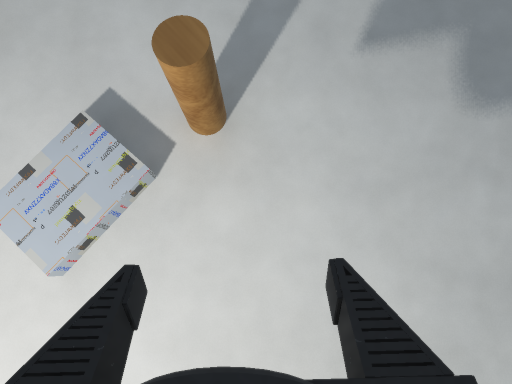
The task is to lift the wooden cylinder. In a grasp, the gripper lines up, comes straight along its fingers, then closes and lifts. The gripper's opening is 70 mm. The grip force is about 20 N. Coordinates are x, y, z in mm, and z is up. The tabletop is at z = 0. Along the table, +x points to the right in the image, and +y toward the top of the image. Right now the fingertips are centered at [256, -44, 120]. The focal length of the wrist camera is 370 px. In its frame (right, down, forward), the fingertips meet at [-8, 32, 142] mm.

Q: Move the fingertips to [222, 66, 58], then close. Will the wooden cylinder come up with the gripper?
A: Yes.

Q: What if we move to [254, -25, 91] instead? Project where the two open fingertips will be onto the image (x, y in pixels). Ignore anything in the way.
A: [163, 236] and [311, 231]
